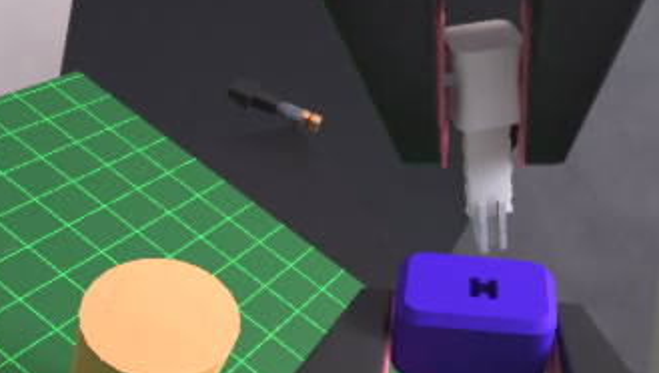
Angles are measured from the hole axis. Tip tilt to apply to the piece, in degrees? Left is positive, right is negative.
+9°
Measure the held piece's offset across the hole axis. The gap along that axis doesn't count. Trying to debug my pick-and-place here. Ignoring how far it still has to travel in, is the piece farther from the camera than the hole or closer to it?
Closer
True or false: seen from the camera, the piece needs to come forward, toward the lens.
False
